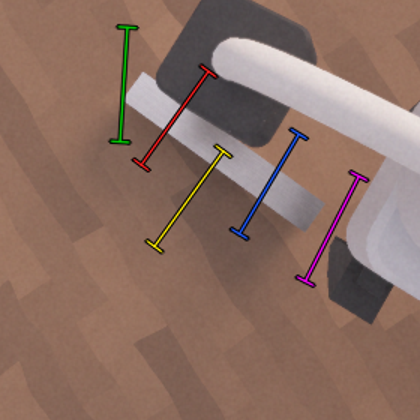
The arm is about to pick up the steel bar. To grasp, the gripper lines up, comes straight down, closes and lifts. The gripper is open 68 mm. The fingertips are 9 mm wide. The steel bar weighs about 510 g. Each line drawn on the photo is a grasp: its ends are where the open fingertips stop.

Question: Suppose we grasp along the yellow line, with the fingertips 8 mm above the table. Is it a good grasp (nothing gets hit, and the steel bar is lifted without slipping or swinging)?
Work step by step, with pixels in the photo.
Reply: Open fingertips: [154, 246] and [223, 151]
Way in: a finger hits the steel bar at [231, 153].
Answer: No.
